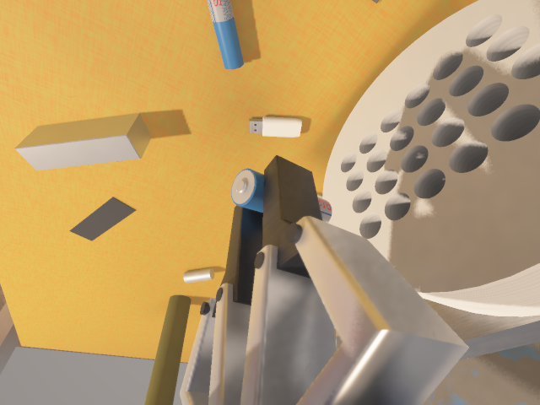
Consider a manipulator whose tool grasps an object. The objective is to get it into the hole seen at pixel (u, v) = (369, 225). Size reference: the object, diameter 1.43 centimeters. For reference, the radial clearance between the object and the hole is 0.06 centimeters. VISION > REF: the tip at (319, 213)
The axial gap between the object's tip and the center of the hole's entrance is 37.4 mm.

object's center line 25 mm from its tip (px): (287, 202)
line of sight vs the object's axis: 36°

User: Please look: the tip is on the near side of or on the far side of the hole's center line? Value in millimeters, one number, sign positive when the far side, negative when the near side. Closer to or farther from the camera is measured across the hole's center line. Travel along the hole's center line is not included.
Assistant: -5.2

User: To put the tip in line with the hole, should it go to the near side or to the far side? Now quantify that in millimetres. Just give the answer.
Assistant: 5.2 mm to the far side

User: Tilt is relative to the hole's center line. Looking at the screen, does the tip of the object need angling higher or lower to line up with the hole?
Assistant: Lower

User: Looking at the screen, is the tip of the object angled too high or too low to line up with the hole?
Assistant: Too high

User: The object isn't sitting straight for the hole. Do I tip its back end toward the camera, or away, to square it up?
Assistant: Away

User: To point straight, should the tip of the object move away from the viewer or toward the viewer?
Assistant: toward
